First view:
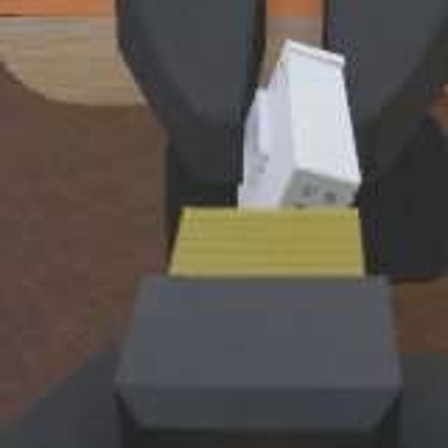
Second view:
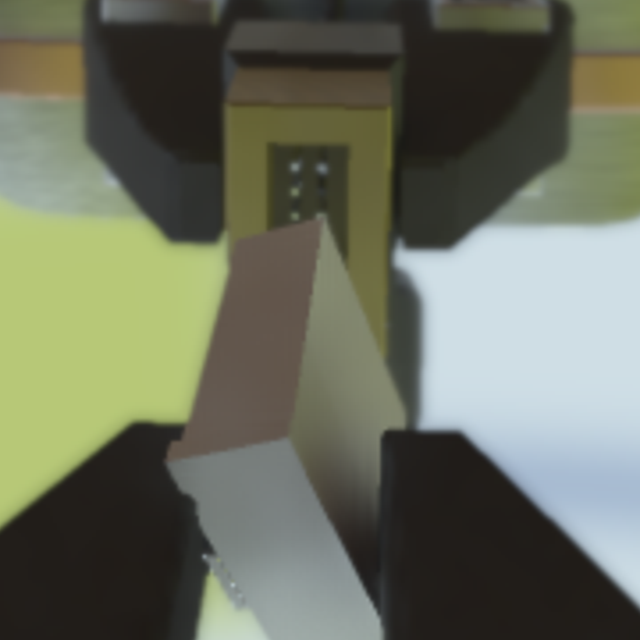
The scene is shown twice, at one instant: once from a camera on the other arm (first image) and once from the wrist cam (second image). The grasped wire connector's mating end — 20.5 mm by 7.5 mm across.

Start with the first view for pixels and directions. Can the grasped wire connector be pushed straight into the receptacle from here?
No. Swing the grasped wire connector's rear end 3 degrees right and 8 degrees to the far side, pivoting on its leading end. Twist it 20 degrees clockwise, as seen from its rear end. Move the grasped wire connector 2 mm left. Then guide it straight in.
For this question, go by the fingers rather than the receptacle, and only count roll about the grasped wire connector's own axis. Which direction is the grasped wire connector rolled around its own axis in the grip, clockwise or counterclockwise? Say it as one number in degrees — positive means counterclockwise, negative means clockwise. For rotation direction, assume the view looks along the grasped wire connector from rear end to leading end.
20
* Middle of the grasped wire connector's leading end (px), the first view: (296, 246)
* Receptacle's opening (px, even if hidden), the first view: (273, 336)
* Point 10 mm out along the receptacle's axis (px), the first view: (276, 281)
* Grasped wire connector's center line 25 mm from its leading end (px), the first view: (288, 130)
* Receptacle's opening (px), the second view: (307, 246)
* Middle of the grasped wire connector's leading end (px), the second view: (323, 327)
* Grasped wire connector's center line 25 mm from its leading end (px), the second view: (295, 536)
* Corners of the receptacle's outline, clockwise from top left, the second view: (266, 142), (349, 144), (346, 342), (267, 340)
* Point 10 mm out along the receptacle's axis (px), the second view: (302, 289)
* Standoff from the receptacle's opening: 17 mm
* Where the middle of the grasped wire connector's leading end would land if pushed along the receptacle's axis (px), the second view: (327, 247)
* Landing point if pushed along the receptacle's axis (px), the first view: (294, 335)
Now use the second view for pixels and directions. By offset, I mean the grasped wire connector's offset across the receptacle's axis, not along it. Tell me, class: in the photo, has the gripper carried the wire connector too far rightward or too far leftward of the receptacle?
It has carried it too far rightward.
